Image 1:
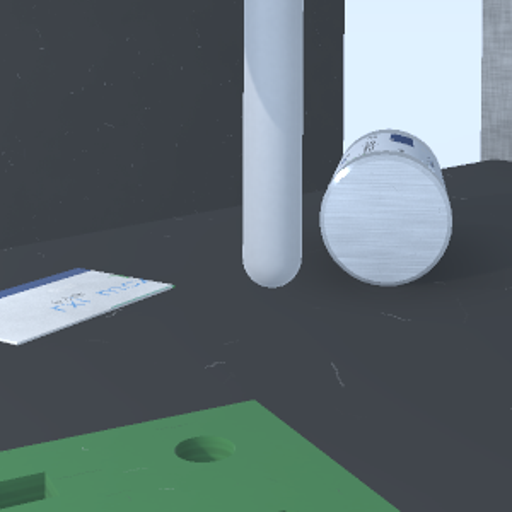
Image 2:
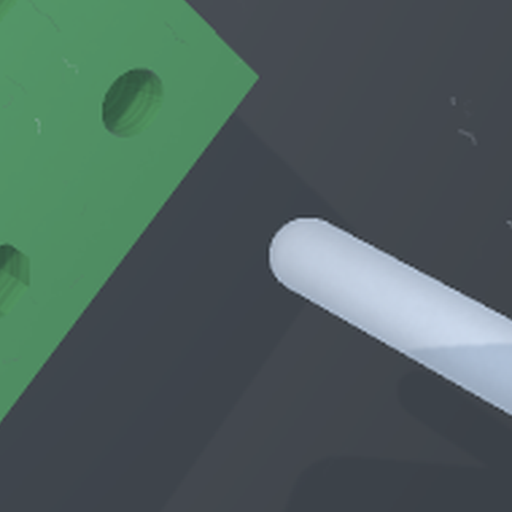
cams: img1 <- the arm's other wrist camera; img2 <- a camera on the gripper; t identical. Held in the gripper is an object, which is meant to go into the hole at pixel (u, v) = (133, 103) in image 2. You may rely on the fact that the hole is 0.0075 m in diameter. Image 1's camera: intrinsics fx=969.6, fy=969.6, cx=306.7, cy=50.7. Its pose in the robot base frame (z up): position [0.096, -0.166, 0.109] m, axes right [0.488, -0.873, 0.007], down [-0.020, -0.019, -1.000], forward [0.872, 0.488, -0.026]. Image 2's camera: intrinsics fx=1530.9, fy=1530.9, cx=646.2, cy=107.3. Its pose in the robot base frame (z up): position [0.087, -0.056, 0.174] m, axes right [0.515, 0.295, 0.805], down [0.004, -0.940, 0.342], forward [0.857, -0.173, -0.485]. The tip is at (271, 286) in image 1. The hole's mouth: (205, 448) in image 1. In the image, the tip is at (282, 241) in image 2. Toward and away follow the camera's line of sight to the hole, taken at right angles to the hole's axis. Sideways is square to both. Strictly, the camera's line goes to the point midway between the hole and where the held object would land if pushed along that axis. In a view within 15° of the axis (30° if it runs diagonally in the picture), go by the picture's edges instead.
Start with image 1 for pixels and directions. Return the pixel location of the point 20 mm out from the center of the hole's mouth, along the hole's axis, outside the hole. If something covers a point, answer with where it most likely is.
(205, 287)
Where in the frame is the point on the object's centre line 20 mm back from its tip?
(273, 123)
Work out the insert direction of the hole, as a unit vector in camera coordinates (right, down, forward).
[-0.01, 1.00, 0.03]
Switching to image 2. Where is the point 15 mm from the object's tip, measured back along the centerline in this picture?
(393, 302)
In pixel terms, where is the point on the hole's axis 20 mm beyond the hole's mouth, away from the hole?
(268, 174)
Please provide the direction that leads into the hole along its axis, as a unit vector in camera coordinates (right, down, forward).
[-0.80, -0.34, 0.48]
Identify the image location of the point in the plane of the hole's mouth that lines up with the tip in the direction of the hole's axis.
(148, 166)
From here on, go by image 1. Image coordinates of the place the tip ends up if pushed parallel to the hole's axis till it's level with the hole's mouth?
(271, 448)
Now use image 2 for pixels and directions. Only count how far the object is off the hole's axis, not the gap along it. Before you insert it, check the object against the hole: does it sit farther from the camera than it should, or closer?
Farther
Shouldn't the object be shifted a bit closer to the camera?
Yes
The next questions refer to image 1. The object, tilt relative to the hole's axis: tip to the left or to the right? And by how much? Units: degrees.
0°
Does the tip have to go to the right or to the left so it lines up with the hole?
left
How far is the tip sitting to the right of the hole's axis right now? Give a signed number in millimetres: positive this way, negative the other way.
8.1
